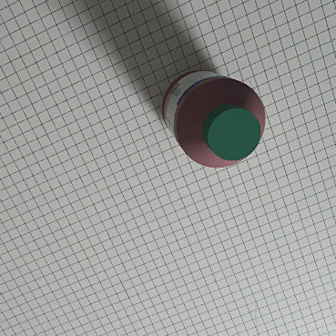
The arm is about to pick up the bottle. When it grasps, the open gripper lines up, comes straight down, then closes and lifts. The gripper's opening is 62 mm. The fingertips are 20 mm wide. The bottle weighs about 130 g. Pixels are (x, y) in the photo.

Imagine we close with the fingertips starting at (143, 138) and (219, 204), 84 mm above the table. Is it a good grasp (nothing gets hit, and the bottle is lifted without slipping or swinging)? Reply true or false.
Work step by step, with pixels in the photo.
Way in: clear.
Between the pads: nothing. They close 8 mm to the side of it.
Answer: false
